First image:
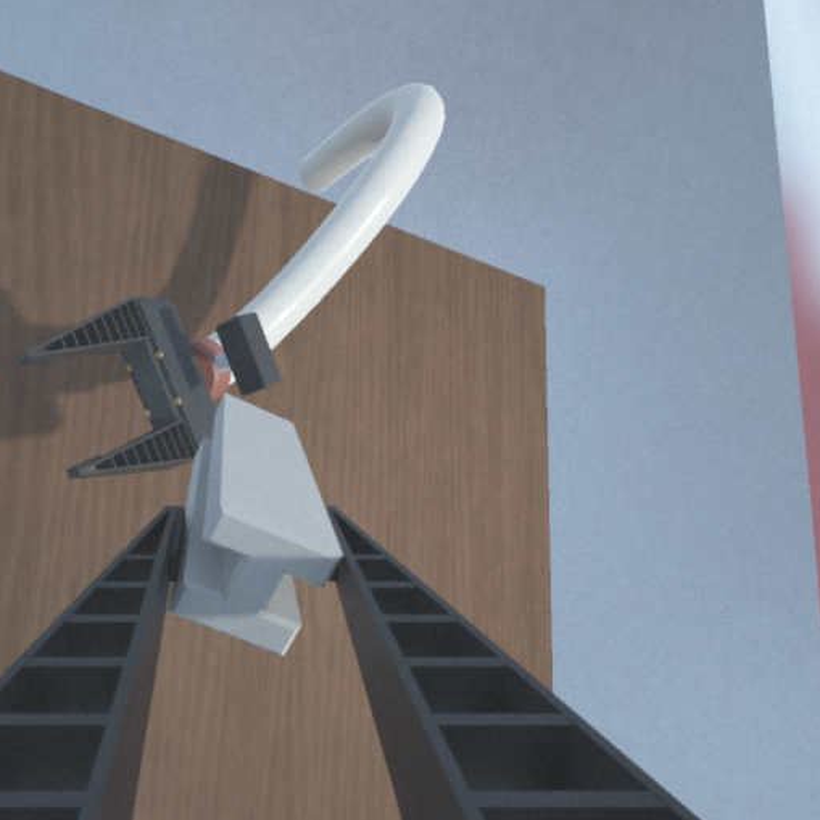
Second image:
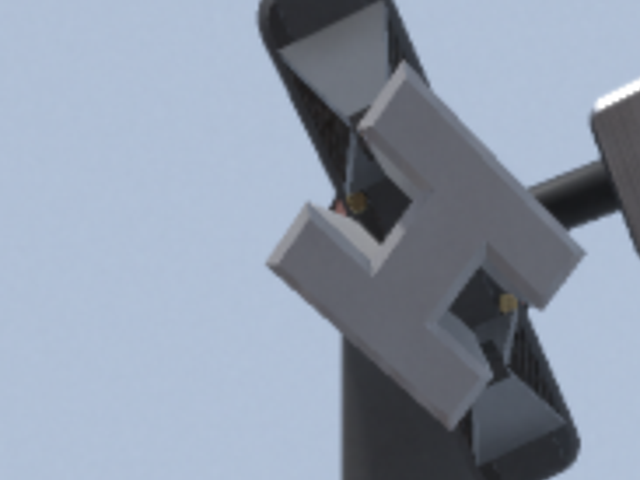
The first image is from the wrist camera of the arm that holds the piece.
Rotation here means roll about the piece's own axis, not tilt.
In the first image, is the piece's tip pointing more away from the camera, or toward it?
Away
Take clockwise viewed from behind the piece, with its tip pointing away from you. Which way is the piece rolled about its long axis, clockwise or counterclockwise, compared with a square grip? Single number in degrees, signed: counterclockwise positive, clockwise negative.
-25
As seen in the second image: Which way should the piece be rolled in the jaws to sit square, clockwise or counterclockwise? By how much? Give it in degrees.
Clockwise, 25°
